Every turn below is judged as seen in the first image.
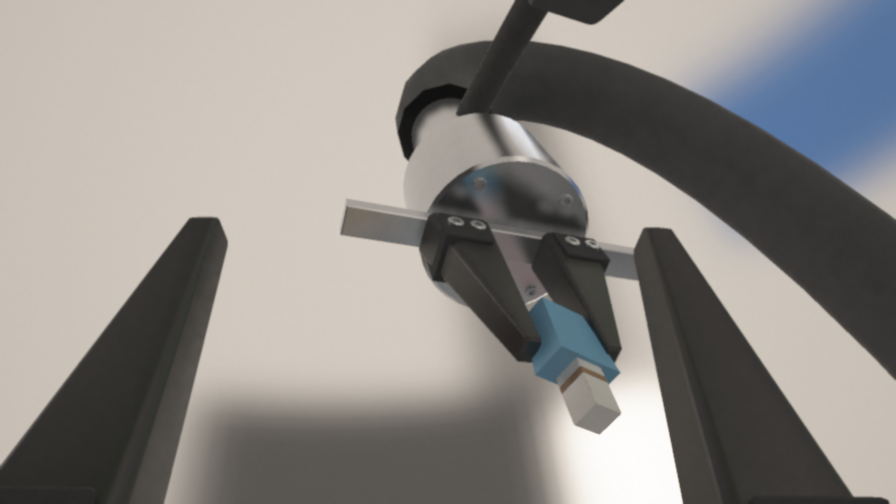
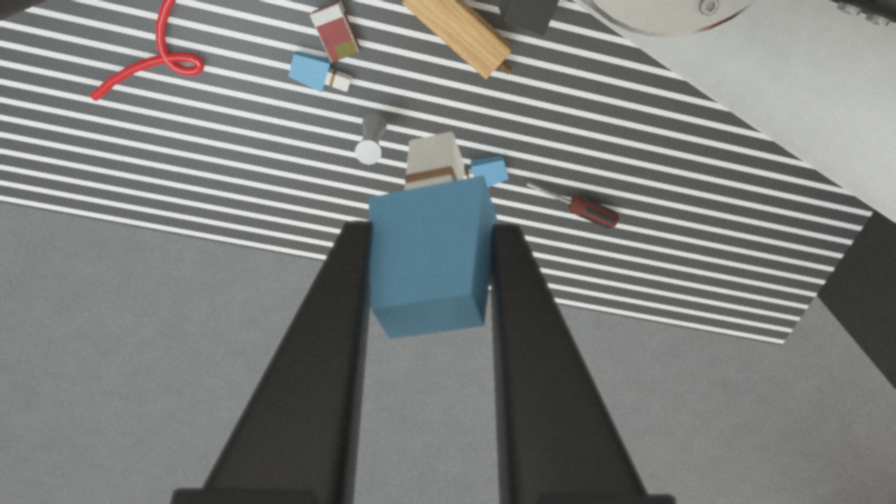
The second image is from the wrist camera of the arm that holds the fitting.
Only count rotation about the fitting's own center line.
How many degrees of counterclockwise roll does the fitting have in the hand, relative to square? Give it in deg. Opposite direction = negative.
-18
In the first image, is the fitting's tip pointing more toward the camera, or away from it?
Toward
